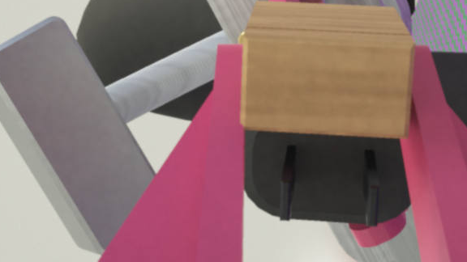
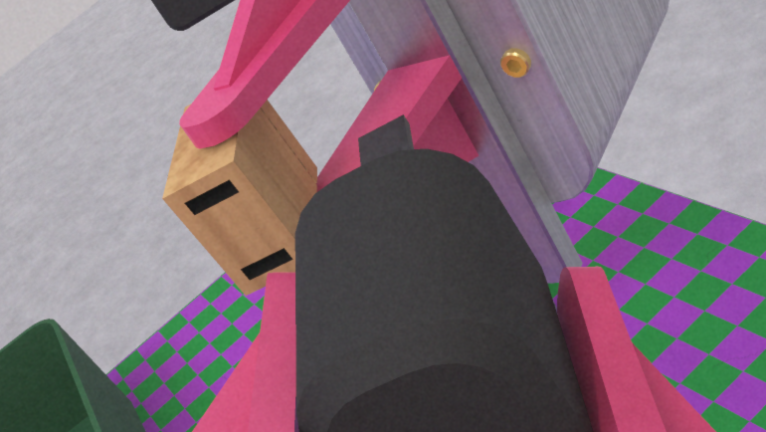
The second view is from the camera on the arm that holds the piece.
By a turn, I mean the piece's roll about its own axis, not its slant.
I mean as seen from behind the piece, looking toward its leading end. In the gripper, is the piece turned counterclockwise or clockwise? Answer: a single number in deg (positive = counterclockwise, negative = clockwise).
+30

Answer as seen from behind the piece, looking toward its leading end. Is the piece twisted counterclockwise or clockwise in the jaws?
Counterclockwise

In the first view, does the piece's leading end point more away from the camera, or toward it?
Toward

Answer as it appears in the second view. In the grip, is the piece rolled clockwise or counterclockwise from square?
Counterclockwise
